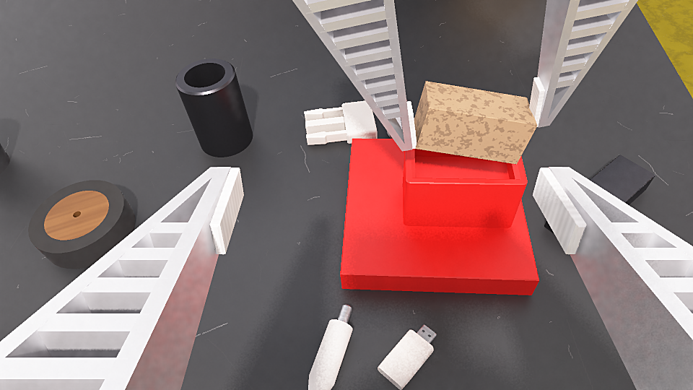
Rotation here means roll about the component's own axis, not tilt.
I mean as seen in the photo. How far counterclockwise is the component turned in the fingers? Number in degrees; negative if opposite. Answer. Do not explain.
-5
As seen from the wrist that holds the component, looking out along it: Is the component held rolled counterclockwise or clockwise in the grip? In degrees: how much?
5° clockwise
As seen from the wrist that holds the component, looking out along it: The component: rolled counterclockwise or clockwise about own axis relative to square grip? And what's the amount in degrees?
5° clockwise
